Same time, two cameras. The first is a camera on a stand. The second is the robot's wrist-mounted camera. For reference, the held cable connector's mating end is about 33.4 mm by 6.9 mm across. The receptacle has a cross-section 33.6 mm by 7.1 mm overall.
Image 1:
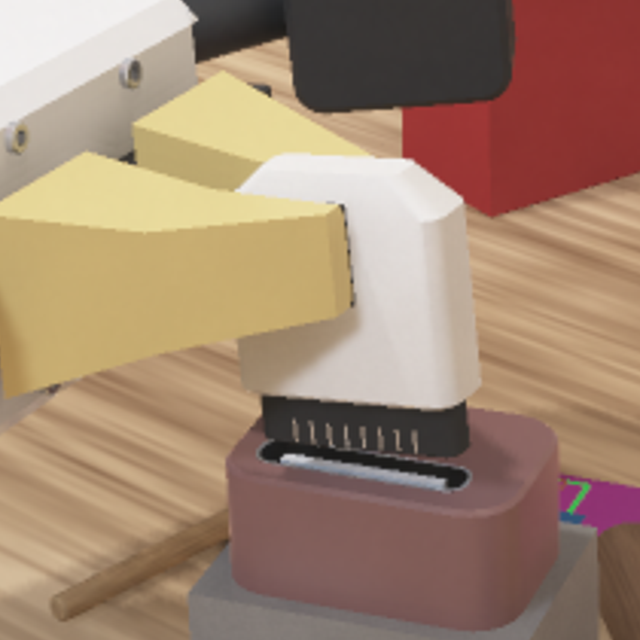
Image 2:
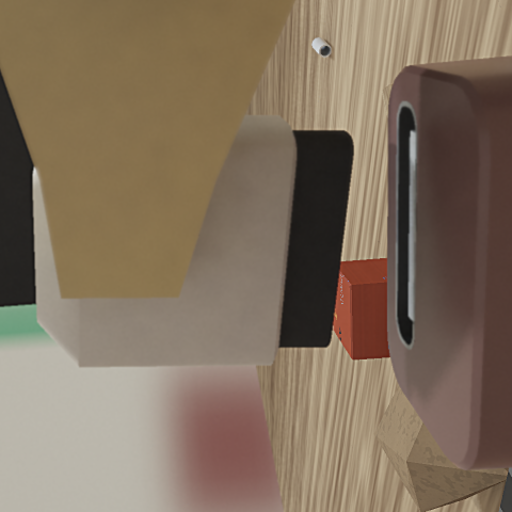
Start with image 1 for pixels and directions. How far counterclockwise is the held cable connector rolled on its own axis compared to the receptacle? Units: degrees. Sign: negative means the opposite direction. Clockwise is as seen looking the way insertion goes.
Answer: -5

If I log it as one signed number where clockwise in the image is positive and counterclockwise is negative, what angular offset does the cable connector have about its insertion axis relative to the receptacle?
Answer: 5°

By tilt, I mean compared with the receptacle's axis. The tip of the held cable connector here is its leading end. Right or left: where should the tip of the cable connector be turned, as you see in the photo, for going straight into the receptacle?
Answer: left

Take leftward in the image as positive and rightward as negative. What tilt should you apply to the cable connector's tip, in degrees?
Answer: 4°

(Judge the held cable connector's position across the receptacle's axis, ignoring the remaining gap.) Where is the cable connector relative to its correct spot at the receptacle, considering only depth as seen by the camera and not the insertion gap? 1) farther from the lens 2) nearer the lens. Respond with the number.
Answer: 2

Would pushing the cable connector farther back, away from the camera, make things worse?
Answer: No

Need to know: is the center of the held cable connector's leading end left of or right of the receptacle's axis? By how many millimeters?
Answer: right, 1 mm

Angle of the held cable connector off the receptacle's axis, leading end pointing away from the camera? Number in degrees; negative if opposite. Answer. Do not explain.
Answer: -6

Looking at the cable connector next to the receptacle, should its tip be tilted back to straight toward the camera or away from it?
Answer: Its tip should be tilted back away from the camera.

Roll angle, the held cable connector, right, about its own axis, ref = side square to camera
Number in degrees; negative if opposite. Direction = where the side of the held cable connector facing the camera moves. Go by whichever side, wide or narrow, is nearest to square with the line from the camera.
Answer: -28
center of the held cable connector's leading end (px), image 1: [366, 441]
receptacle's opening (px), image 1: [362, 464]
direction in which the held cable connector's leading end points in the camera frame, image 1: [0.11, 0.96, 0.27]
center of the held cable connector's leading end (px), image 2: [335, 242]
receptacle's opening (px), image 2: [405, 229]
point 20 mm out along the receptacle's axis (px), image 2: [259, 240]
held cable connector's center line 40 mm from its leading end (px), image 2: [64, 244]
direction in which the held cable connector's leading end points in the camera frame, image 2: [1.00, 0.00, 0.04]
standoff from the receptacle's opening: 8 mm
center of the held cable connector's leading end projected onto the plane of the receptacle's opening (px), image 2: [391, 238]
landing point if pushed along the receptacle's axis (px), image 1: [367, 488]

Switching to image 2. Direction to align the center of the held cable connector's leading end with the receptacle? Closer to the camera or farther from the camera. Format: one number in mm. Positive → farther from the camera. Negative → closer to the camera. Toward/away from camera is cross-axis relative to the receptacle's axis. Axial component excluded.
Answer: -7
